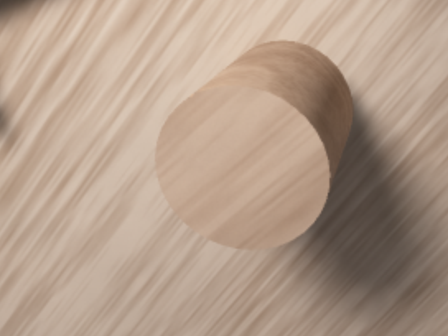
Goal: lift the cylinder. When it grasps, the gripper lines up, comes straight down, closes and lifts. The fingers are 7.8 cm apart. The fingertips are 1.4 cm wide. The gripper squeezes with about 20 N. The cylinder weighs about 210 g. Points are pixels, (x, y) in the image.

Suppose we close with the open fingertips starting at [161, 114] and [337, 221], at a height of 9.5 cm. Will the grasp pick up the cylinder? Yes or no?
Yes
